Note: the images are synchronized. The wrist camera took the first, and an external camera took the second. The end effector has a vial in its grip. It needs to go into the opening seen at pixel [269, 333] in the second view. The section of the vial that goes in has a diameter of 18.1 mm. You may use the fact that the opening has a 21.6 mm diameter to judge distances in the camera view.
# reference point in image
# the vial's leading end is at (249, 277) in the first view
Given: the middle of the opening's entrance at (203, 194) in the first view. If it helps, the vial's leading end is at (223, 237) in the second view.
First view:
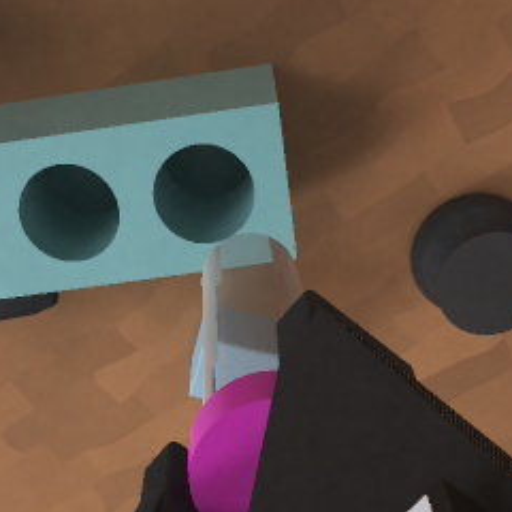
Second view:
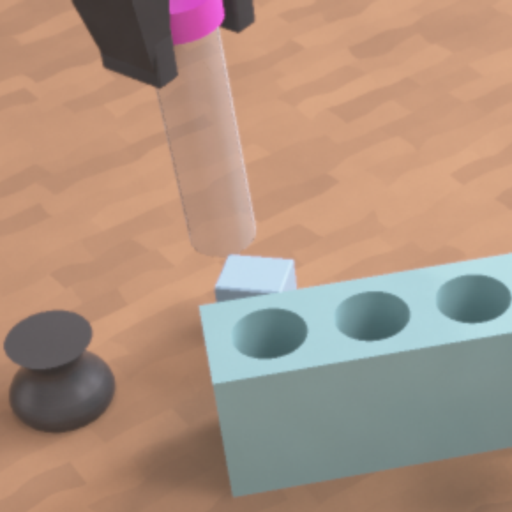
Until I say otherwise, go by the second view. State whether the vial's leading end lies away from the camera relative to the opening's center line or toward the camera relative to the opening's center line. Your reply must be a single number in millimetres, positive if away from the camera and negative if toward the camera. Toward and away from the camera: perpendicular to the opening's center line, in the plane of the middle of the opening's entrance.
+8.4

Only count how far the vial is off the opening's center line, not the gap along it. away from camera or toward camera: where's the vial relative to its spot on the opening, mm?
away from camera, 8.4 mm

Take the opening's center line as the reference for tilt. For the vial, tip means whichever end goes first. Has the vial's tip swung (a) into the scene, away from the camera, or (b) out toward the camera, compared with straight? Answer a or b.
a

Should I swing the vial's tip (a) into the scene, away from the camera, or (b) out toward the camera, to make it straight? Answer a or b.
b

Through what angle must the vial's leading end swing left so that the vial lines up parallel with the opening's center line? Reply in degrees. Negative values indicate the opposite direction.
+2

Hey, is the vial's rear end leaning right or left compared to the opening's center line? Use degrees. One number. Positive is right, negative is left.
-2
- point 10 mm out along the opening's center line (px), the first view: (202, 209)
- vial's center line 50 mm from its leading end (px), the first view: (264, 389)
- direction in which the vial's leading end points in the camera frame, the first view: [-0.03, -0.44, 0.90]
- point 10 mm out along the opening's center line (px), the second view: (265, 305)
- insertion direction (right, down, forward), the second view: [0.06, 0.71, 0.70]
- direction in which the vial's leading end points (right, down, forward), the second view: [0.09, 0.68, 0.73]
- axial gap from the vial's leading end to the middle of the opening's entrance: 28.7 mm
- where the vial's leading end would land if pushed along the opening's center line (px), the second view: (236, 318)
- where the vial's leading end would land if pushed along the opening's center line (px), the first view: (247, 229)

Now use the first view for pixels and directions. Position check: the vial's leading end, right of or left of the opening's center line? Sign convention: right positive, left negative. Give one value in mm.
+9.6

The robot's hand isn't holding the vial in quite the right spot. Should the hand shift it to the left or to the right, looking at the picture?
It should shift it to the left.
